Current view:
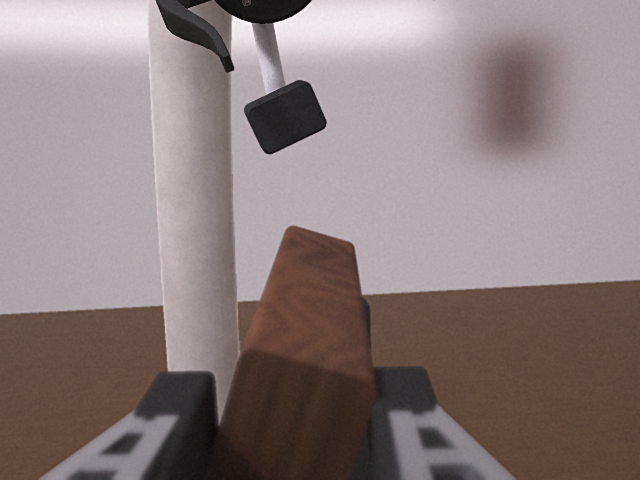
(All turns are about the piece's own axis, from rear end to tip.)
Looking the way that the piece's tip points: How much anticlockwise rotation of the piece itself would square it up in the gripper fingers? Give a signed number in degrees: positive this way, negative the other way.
18

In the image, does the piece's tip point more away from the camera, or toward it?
Away

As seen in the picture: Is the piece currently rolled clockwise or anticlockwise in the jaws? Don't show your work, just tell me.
Clockwise

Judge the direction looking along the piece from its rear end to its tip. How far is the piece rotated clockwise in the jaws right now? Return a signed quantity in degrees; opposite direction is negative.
18

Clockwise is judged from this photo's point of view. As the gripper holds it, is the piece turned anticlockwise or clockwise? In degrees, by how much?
Clockwise, 18°
